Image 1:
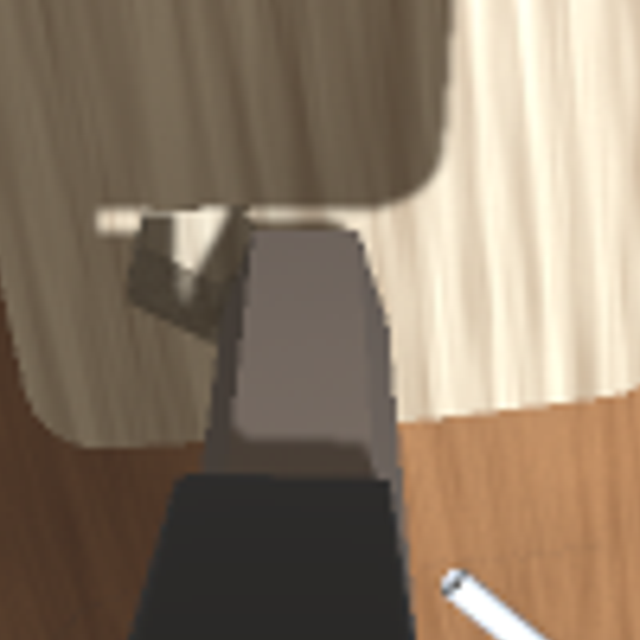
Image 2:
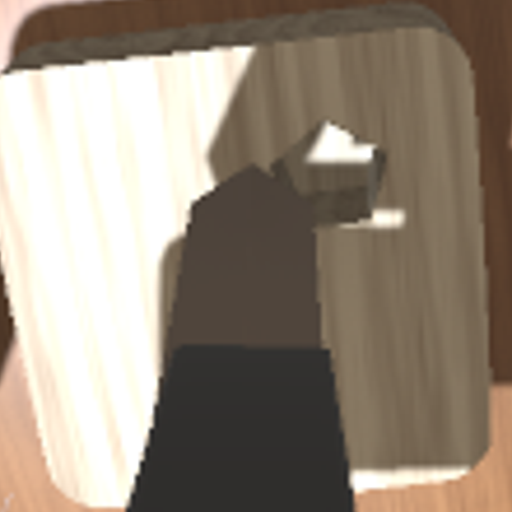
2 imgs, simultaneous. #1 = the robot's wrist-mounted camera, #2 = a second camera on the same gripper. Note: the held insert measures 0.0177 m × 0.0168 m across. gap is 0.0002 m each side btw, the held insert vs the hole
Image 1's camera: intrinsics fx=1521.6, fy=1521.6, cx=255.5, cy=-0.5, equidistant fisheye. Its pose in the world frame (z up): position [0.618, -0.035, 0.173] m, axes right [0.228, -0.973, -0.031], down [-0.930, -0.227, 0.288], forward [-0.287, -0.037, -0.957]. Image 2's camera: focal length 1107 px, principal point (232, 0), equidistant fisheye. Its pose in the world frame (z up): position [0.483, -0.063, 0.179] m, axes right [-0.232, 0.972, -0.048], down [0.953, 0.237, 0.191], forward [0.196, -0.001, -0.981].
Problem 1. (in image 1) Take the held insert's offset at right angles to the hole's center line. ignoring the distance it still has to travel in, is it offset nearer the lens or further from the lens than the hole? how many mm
nearer the lens, 3.6 mm
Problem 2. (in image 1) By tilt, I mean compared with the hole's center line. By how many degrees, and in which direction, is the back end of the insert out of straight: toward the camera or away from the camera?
3°, toward the camera
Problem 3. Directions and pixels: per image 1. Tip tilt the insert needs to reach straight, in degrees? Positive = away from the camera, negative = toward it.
-3°
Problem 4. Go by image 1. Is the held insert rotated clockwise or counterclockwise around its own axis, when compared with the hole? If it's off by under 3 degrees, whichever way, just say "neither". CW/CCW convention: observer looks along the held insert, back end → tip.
Clockwise
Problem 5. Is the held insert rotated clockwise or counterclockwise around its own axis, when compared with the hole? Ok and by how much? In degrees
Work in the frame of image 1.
Clockwise, 7 degrees
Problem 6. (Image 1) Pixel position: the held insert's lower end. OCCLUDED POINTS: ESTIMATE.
(305, 293)
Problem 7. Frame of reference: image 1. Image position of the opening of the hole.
(201, 273)
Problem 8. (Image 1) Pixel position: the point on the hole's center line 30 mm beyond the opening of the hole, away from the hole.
(181, 415)
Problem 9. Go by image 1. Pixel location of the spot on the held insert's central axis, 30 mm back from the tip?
(301, 435)
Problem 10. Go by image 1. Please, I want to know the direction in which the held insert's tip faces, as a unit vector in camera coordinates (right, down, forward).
[0.04, -0.24, 0.97]
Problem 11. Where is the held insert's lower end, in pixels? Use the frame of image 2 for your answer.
(252, 219)
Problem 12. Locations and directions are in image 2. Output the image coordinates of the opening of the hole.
(330, 180)
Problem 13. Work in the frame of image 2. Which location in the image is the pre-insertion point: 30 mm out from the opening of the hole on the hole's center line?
(338, 260)
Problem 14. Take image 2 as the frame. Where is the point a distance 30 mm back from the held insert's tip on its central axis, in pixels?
(246, 324)
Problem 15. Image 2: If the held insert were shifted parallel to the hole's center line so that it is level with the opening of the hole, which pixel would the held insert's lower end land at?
(254, 196)
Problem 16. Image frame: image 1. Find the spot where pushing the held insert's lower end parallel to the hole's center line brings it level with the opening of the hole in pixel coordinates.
(305, 253)
